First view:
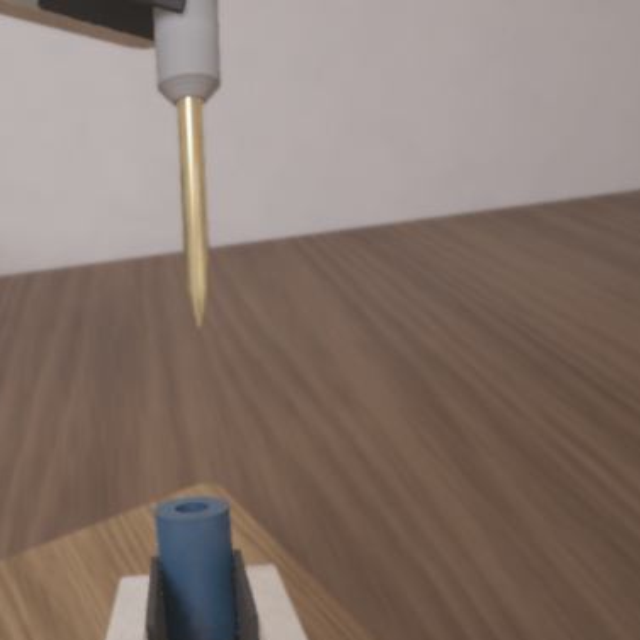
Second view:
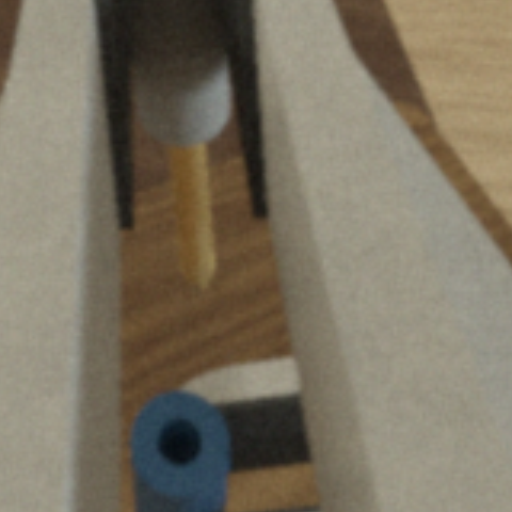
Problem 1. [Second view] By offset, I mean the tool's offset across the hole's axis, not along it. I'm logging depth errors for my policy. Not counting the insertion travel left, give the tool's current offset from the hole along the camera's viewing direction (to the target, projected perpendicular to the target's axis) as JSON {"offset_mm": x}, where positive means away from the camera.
{"offset_mm": 3.8}
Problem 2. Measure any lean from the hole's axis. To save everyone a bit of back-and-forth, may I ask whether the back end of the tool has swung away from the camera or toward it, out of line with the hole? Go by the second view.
Away
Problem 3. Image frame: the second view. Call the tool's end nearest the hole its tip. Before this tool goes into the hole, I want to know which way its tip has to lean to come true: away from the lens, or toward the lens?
Away from the lens
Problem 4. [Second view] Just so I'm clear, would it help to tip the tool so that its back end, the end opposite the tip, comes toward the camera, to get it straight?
Yes
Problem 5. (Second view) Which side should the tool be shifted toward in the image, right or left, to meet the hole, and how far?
Left, 2.4 mm
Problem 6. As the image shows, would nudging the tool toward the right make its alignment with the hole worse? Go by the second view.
Yes
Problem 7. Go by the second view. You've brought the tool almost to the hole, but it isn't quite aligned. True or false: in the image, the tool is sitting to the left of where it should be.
False
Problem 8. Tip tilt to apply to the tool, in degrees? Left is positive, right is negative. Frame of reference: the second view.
+3°
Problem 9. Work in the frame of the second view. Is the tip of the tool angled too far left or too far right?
Too far right
